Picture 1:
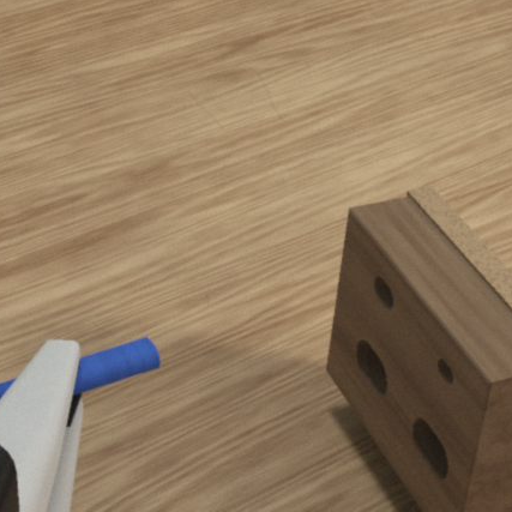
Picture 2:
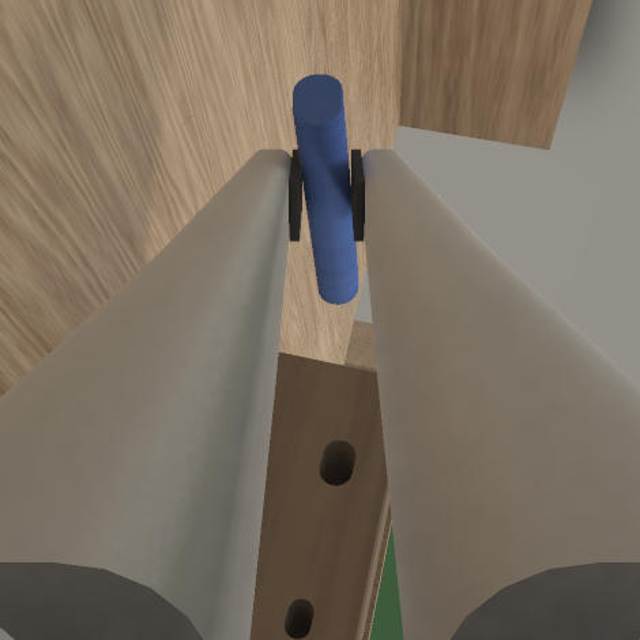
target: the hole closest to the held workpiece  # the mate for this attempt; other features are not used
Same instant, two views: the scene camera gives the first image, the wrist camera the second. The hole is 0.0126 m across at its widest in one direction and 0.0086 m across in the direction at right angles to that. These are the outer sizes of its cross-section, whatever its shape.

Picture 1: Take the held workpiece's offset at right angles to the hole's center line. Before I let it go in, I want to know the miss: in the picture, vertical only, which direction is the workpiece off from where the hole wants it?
Down
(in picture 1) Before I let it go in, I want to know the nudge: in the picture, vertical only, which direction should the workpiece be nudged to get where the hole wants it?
Up
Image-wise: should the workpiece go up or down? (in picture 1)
Up
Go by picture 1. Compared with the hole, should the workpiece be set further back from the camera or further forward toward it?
Further back
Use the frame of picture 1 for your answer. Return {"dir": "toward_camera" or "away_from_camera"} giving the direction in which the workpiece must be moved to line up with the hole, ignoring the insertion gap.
{"dir": "away_from_camera"}
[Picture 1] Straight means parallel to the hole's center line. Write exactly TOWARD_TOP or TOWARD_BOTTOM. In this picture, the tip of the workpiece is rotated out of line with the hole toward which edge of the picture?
TOWARD_TOP
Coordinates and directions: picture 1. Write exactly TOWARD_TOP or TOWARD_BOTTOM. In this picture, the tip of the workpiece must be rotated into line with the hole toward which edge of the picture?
TOWARD_BOTTOM
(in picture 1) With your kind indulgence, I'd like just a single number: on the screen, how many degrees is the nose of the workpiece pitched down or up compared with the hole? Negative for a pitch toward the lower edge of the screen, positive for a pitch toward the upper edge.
+5°
